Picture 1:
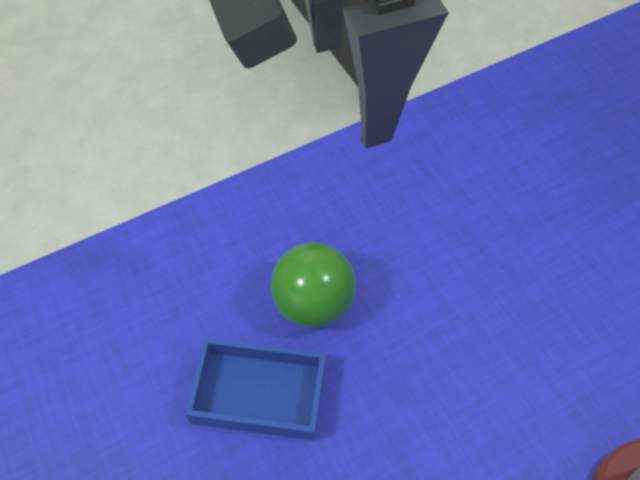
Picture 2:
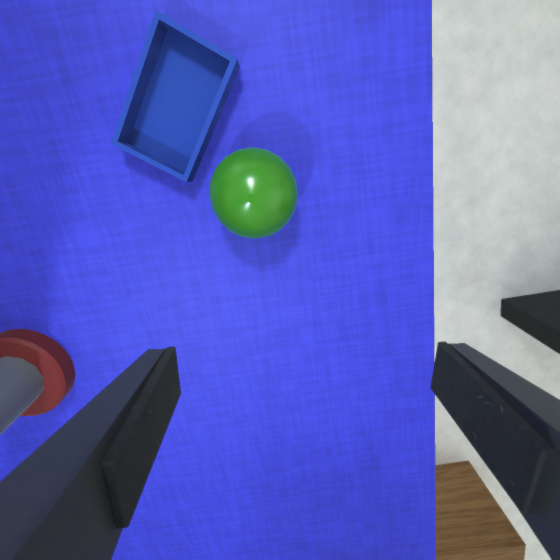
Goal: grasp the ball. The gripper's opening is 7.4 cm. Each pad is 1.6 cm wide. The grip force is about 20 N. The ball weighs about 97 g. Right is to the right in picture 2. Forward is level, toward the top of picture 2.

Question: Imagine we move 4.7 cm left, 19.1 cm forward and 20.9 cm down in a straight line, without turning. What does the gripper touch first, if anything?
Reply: Nothing
